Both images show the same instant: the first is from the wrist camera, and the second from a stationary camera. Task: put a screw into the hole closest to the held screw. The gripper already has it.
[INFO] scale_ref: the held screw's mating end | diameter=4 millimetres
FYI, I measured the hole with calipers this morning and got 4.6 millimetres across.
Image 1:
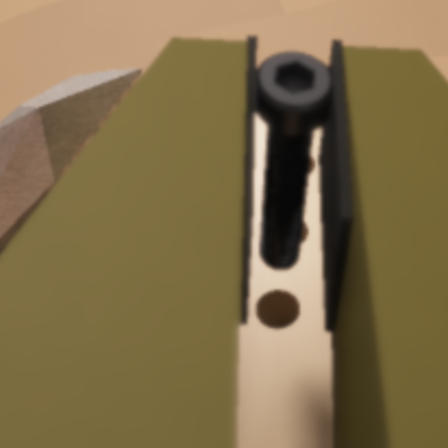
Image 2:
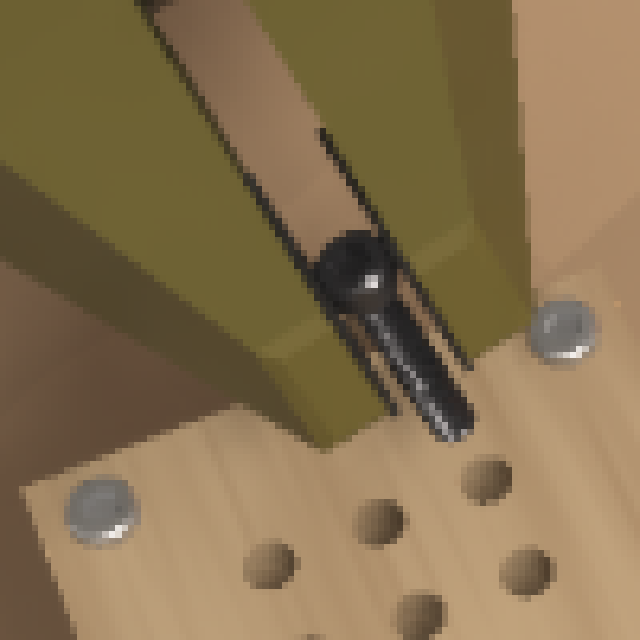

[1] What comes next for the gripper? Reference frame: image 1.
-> Swing the screw's top 9.0 degrees left and 8.4 degrees away from the camera, pivoting on its tip. Shift the screw 1 mm left and 1 mm away from the camera. Then guide it straight in.

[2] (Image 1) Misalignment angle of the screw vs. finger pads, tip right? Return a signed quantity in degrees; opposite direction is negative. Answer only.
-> 0.0
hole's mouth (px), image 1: (277, 309)
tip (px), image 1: (279, 253)
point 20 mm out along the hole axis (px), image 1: (247, 174)
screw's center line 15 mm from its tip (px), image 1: (287, 159)
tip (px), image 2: (454, 423)
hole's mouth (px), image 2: (486, 479)
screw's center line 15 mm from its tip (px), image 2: (394, 331)
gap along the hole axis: 10 mm
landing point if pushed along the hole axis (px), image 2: (466, 481)
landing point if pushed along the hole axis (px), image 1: (292, 315)
